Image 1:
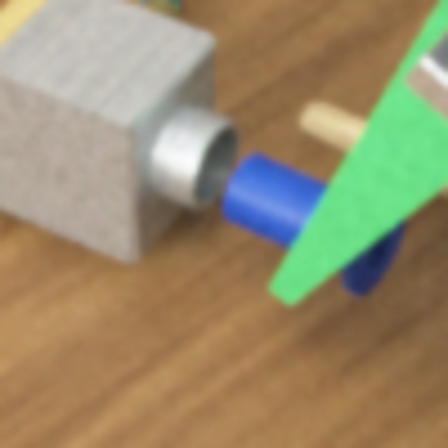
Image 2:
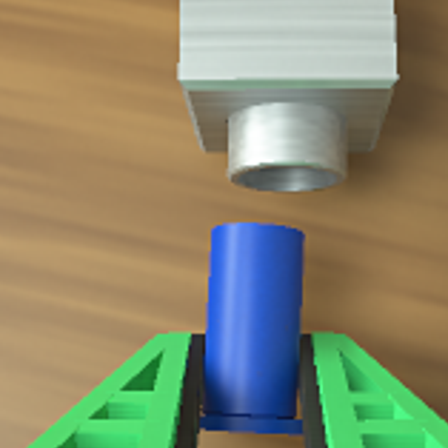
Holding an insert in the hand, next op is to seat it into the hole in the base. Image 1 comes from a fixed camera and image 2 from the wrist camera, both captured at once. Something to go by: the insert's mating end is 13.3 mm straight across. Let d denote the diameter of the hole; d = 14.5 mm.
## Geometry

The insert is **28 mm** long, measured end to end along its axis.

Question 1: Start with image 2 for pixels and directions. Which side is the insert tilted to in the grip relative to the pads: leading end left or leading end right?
right

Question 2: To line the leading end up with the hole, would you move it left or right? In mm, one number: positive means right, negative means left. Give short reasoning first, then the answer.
Leading end at (258, 232), hole at (287, 179)
Gap along the axis ≈ 8.2 mm
Pushed straight in, it lands at (258, 176)
Its miss has a component of 29.4 px left
Scale that way ≈ 6.93 px/mm
Offset = 29.4 / 6.93 = 4.2 mm
=> 4.2

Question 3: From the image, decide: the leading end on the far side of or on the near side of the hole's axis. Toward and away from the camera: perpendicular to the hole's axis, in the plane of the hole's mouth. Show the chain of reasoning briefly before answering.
Image 2: leading end at (258, 232), hole at (287, 179)
Image 1: leading end at (244, 187), hole at (217, 165)
Let g be the gap along the axis, d the offset away from image 2's camera, and s the offset to the right in image 2
s ≈ -4.2 mm
In image 2 it looks 7.5 mm out along the axis: 0.97 g + 0.24 d = 7.5
In image 1 it looks 1.8 mm across the axis (down is positive): 0.69 d - 0.72 s = 1.8
Solving: g = 8.2 mm, d = -1.8 mm
=> near side

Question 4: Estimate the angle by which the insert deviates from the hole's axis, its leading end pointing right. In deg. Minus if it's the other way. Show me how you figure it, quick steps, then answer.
Leading end at (258, 232)
20 mm back along its center line: (251, 373)
If it were straight, that would be at (258, 373)
The difference has a component of 6.9 px left
At about 7.16 px/mm, that's 6.9 / 7.16 = 1.0 mm
Its tail end leans asin(1.0 / 20) = 3° that way, so its leading end points right
=> 3

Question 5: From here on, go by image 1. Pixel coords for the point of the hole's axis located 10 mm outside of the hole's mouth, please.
(265, 185)

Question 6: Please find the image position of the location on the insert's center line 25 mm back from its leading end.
(363, 242)

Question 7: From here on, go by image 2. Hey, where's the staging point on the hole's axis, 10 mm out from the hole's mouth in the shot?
(287, 247)

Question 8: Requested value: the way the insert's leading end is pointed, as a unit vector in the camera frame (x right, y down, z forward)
[0.05, -0.99, 0.09]

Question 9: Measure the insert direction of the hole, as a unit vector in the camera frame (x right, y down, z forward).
[0.00, -1.00, 0.09]

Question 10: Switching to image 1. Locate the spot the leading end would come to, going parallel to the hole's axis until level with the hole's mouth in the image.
(205, 171)
